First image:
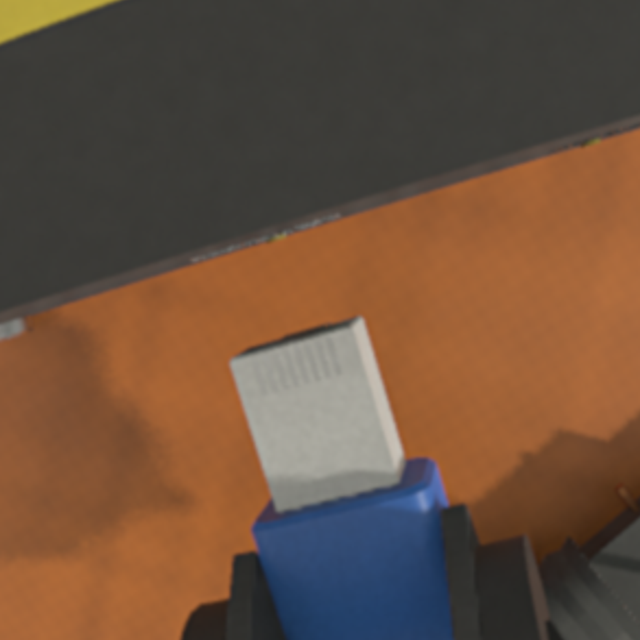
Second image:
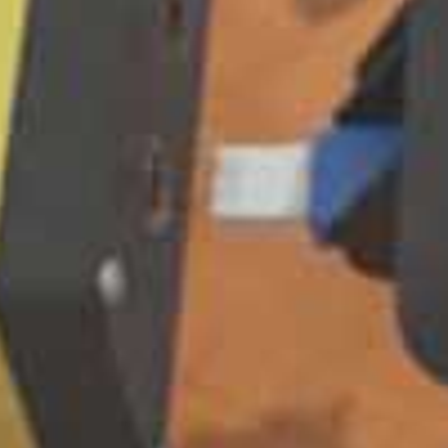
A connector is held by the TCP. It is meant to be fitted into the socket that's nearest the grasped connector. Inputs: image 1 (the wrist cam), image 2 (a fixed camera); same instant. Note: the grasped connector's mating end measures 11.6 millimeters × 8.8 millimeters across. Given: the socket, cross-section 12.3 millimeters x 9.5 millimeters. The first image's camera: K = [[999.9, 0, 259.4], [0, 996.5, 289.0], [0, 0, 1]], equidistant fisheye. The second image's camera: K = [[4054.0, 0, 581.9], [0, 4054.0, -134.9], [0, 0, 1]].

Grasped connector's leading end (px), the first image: (296, 336)
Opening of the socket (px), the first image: (267, 237)
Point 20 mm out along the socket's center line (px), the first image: (332, 448)
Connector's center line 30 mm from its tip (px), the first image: (386, 630)
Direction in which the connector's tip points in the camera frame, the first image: [-0.30, -0.96, -0.03]
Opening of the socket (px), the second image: (154, 184)
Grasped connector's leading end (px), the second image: (217, 192)
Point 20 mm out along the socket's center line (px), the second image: (283, 181)
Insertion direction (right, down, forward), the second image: [-1.00, 0.03, 0.08]
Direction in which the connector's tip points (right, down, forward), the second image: [-1.00, 0.03, 0.08]
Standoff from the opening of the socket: 9 mm
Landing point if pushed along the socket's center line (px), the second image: (156, 193)
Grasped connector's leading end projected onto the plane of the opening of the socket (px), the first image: (266, 238)

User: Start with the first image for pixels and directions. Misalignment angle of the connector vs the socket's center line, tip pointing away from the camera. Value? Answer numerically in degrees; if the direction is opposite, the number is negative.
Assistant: 0

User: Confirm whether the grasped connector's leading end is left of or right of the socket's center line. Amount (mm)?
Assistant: 0 mm

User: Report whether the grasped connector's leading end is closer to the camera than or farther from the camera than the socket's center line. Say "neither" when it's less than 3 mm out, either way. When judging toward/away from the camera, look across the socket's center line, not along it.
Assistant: neither

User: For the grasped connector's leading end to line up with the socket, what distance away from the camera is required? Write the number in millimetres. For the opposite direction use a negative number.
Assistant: -2

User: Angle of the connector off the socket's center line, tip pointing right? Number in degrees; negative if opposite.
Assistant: 0

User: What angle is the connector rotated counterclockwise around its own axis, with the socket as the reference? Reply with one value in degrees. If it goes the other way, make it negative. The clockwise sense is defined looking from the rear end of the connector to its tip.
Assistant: 8

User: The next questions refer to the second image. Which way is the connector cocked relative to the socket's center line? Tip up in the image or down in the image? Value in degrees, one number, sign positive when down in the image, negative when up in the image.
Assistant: 0
